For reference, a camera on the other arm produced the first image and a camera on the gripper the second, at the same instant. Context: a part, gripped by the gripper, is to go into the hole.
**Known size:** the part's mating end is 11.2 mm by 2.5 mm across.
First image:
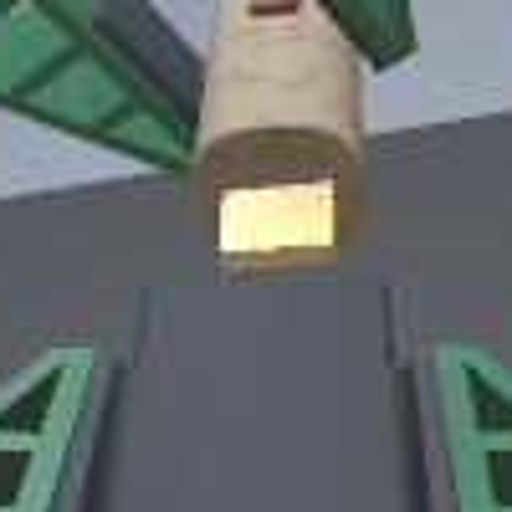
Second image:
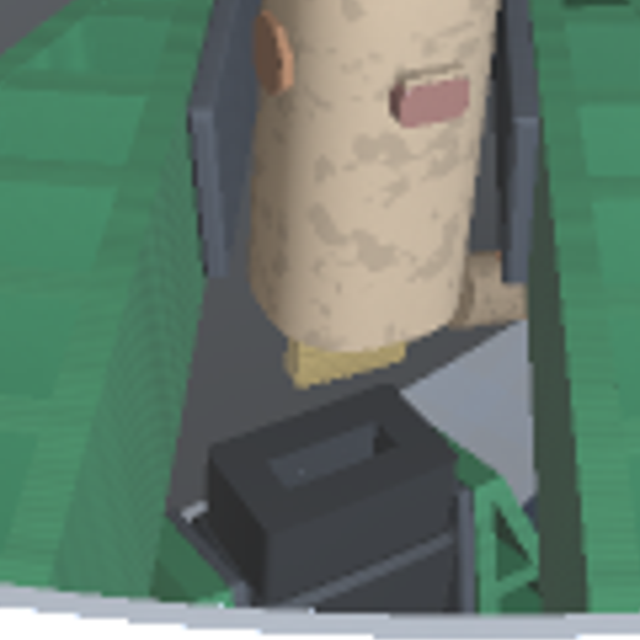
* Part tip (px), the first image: [277, 256]
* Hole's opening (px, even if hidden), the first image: [267, 335]
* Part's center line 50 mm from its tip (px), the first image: [287, 17]
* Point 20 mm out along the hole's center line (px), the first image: [272, 203]
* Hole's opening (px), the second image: [333, 454]
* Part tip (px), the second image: [345, 366]
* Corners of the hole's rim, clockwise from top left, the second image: [266, 462], [376, 421], [398, 445], [287, 489]
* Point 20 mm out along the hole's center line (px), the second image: [348, 308]
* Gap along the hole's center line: 0.012 m
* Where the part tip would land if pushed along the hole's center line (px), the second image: [337, 449]
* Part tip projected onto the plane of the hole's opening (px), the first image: [275, 338]

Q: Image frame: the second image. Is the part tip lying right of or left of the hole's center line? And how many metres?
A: 0.000 m

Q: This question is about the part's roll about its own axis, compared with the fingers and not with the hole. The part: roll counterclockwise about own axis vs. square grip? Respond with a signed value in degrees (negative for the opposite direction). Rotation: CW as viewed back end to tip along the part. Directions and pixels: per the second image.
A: 29

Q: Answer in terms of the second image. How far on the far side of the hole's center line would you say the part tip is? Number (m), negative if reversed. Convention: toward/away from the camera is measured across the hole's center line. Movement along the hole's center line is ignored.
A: 0.001

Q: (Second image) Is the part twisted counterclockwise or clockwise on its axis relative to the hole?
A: Clockwise
